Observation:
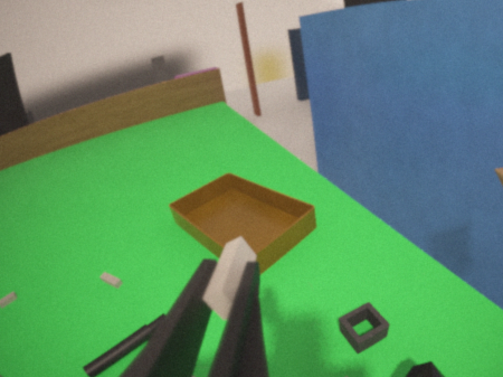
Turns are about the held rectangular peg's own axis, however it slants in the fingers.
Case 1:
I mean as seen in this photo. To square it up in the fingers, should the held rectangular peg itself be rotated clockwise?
yes
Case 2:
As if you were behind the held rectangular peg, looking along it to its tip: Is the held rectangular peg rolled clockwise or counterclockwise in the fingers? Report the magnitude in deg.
counterclockwise, 32 degrees
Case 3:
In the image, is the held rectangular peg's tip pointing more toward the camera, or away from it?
away
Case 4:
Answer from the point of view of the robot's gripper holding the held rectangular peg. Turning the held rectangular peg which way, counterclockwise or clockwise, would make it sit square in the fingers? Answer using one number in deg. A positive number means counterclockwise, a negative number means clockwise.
-32
